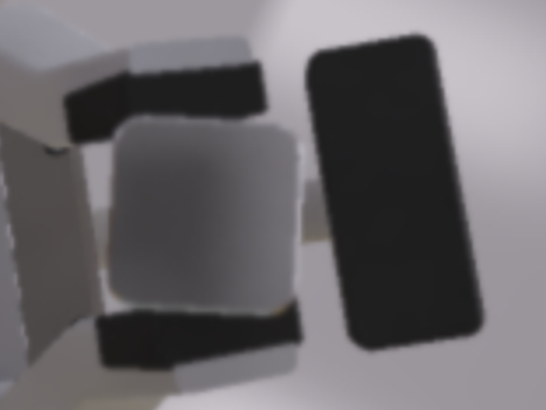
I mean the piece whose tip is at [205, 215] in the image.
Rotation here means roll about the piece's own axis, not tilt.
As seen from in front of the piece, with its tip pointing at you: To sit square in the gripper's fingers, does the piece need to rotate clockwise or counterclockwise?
Counterclockwise

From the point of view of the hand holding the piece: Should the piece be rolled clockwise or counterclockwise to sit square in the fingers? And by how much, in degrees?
Clockwise, 11°

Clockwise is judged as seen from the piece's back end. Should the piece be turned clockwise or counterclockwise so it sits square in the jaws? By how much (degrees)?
Clockwise, 11°

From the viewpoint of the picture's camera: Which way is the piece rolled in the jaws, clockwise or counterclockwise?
Clockwise
